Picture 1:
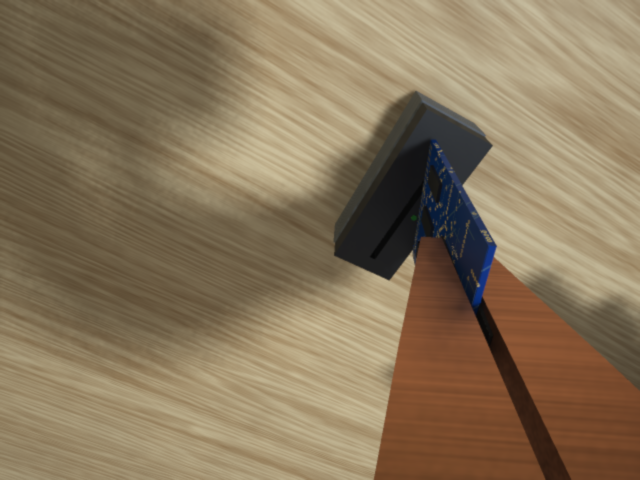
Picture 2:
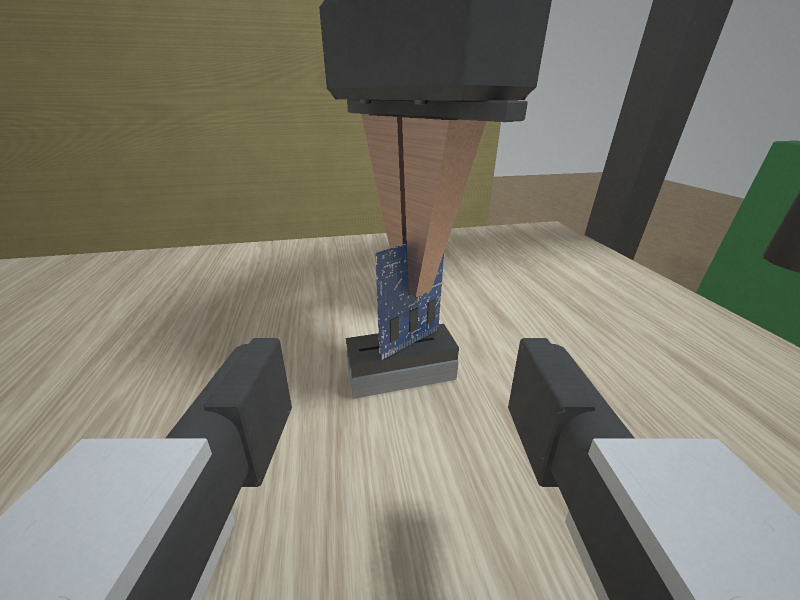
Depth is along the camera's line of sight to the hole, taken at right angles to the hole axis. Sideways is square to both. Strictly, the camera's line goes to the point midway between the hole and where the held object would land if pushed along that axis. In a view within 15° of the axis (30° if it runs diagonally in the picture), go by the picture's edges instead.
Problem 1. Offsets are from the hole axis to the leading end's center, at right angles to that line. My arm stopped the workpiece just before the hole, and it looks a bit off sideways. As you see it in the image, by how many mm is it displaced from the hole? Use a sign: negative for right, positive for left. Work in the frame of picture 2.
-7.9 mm
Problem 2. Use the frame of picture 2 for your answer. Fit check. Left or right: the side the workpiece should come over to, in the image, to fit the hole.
Left
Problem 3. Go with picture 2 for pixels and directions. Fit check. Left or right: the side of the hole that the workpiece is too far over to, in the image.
Right
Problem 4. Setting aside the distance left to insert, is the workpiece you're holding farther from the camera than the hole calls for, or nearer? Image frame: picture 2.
Nearer
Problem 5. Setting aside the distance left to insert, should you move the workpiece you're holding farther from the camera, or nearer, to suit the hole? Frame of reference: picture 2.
Farther
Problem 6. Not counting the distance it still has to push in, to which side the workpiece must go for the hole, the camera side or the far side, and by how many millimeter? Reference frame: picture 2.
To the far side, 0.8 mm.
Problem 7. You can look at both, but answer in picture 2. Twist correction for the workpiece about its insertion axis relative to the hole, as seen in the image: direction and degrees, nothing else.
clockwise 26°
